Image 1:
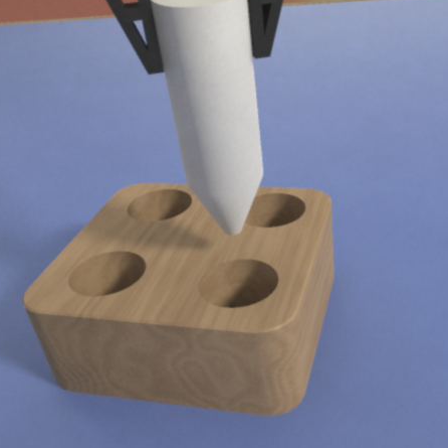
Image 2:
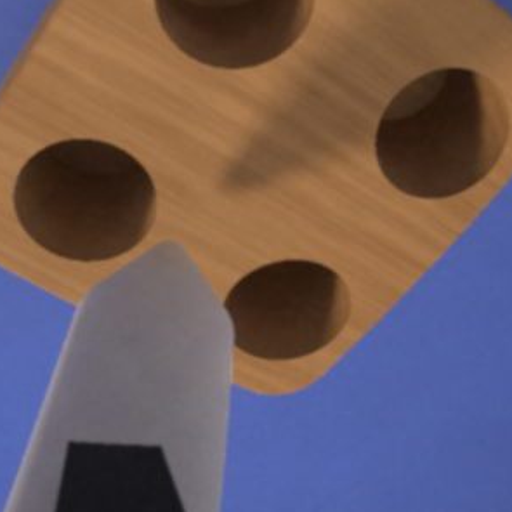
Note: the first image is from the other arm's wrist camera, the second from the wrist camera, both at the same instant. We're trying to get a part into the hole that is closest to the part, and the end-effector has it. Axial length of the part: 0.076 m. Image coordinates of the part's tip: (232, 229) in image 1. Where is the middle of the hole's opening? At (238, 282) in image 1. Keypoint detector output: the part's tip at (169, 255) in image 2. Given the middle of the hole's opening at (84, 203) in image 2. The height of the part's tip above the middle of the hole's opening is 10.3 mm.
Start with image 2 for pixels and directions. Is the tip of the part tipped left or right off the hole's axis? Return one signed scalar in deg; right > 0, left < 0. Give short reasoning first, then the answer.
Tip at (169, 255)
30 mm back along its center line: (145, 373)
If it were straight, that would be at (170, 378)
The difference has a component of 25.4 px left
At about 7.2 px/mm, that's 25.4 / 7.2 = 3.5 mm
Its tail end leans asin(3.5 / 30) = 7° that way, so its tip points right
So: 7
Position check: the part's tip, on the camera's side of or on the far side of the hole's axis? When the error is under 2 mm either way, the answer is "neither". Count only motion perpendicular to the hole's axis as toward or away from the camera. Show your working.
Image 2: tip at (169, 255), hole at (84, 203)
Image 1: tip at (232, 229), hole at (238, 282)
Let g be the gap along the axis, d the offset away from image 2's camera, and s the offset to the right in image 2
s ≈ 15.5 mm
In image 2 it looks 6.5 mm out along the axis: 0.53 g + 0.84 d - 0.09 s = 6.5
In image 1 it looks 17.6 mm out along the axis: 0.81 g + 0.08 d + 0.58 s = 17.6
Solving: g = 10.3 mm, d = 2.9 mm
So: far side
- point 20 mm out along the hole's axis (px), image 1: (230, 229)
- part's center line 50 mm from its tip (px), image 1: (211, 88)
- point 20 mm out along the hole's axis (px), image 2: (73, 268)
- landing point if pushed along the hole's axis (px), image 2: (169, 222)
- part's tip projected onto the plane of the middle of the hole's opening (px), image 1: (236, 255)
